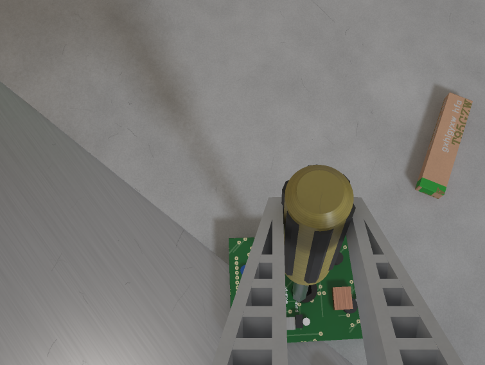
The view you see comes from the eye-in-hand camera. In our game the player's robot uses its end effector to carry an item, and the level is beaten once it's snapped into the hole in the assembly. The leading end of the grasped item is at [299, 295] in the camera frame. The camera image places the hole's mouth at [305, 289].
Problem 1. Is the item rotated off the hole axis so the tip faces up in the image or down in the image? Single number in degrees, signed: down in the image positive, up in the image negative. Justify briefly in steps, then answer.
Tip at [299, 295]
50 mm back along its center line: [304, 266]
If it were straight, that would be at [313, 284]
The difference has a component of 18.1 px up in the image
At about 2.71 px/mm, that's 18.1 / 2.71 = 6.7 mm
Its back end leans asin(6.7 / 50) = 8° that way, so its tip points down in the image
Answer: 8
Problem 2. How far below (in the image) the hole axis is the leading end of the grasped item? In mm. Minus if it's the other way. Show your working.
Tip at [299, 295], hole at [305, 289]
Gap along the axis ≈ 9.1 mm
Pushed straight in, it lands at [296, 296]
Its miss has a component of 7.3 px down in the image
Scale that way ≈ 2.16 px/mm
Offset = 7.3 / 2.16 = 3.4 mm
Answer: 3.4
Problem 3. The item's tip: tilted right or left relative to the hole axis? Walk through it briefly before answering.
Tip at [299, 295]
50 mm back along its center line: [304, 266]
If it were straight, that would be at [313, 284]
The difference has a component of 7.6 px left
At about 2.64 px/mm, that's 7.6 / 2.64 = 2.9 mm
Its back end leans asin(2.9 / 50) = 3° that way, so its tip points right
Answer: Right
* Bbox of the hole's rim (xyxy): [298, 282, 311, 296]
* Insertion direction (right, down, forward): [-0.06, 0.33, 0.94]
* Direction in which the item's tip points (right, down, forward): [0.00, 0.45, 0.89]
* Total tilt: 8°
